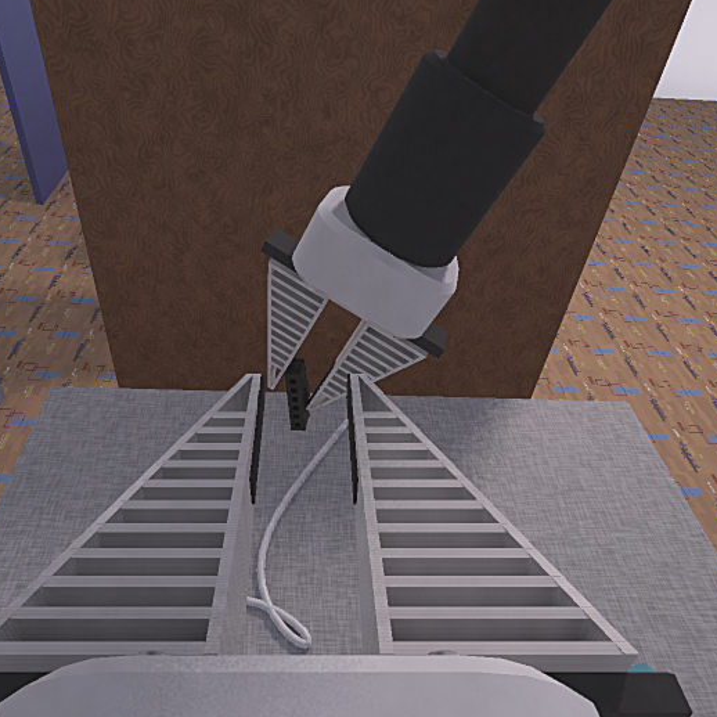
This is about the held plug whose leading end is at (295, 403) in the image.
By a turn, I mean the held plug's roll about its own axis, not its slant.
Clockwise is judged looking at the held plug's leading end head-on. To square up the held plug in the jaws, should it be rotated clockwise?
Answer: Yes
